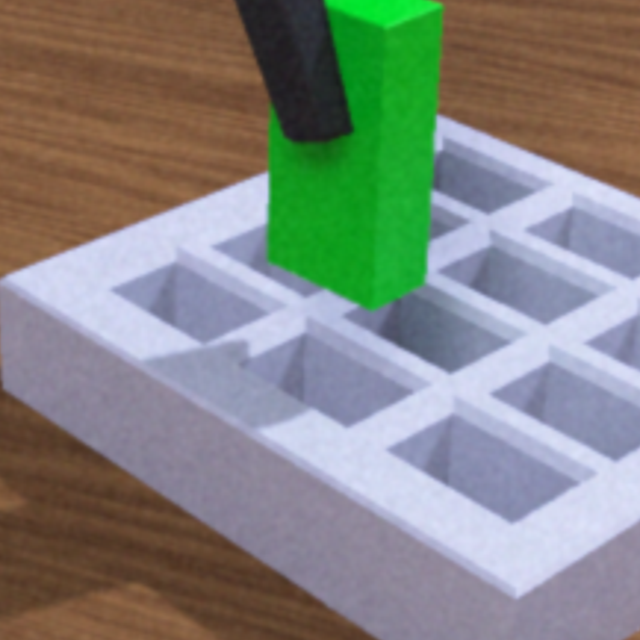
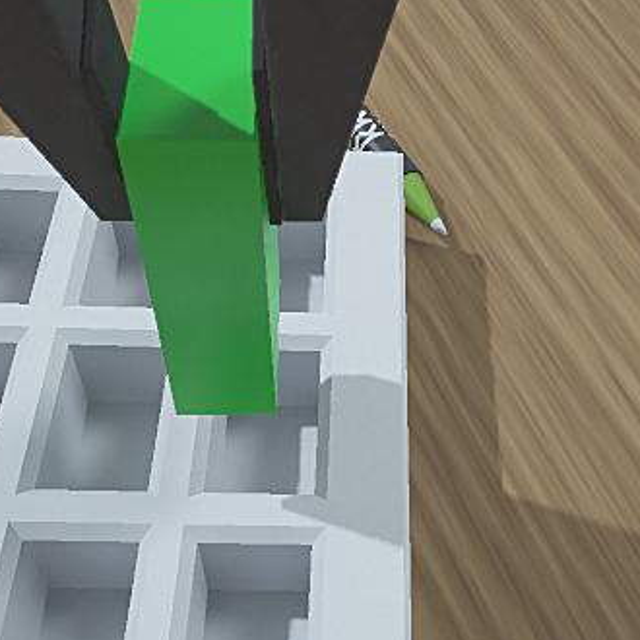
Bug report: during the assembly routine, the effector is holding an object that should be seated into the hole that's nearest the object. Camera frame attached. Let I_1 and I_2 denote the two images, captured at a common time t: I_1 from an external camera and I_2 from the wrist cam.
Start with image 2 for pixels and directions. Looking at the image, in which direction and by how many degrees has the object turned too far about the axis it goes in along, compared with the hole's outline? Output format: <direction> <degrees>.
counterclockwise 2.4
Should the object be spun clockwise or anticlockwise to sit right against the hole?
clockwise
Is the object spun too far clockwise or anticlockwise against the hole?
anticlockwise
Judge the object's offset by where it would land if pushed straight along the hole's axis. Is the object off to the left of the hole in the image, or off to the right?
It's off to the left.
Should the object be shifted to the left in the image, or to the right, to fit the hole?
It should be shifted to the right.
